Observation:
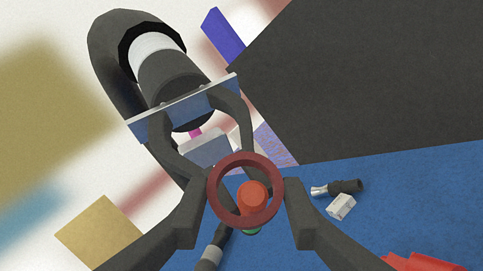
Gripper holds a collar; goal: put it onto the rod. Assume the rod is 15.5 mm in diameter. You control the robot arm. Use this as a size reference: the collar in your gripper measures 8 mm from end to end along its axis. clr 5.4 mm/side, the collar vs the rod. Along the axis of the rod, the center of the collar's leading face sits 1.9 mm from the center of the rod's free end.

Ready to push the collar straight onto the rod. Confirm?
Yes. It's lined up and straight, so guide it straight on.

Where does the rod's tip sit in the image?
(252, 194)

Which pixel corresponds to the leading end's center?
(245, 191)

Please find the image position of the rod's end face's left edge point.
(240, 193)

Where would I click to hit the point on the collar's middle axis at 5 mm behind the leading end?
(245, 188)

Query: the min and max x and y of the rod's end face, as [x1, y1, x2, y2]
[240, 182, 264, 206]

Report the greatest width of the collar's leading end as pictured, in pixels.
73 px

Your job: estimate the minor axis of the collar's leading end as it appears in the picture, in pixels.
71 px

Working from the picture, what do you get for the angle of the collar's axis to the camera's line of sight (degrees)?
17°

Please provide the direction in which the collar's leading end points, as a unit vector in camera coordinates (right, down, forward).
[0.02, 0.51, 0.86]

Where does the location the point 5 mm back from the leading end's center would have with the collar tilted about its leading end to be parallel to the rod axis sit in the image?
(245, 188)

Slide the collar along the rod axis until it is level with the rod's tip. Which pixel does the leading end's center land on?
(245, 192)

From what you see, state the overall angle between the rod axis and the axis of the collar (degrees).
1°
